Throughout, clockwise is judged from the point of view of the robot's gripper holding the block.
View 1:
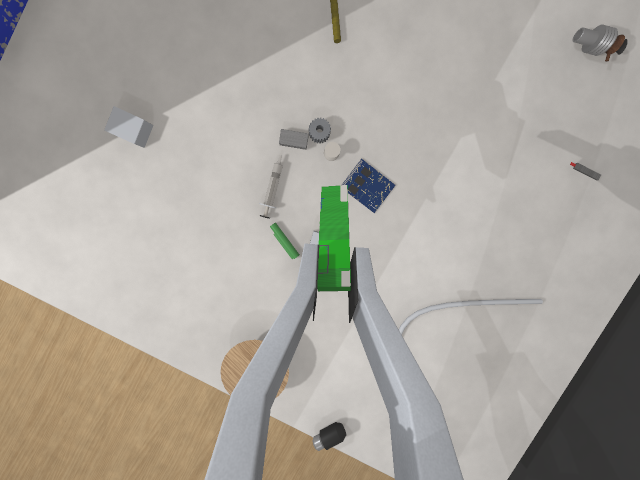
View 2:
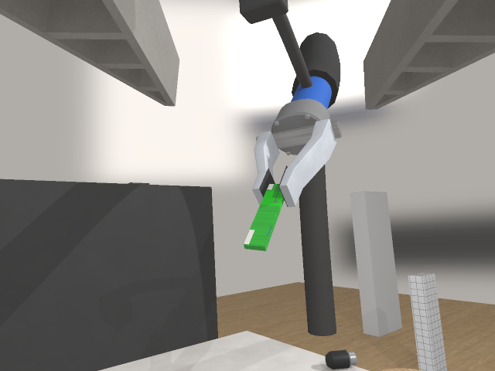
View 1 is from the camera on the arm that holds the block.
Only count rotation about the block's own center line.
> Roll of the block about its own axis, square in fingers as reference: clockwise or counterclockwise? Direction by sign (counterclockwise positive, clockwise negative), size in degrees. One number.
+11
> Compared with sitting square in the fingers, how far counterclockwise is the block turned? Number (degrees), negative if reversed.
+11
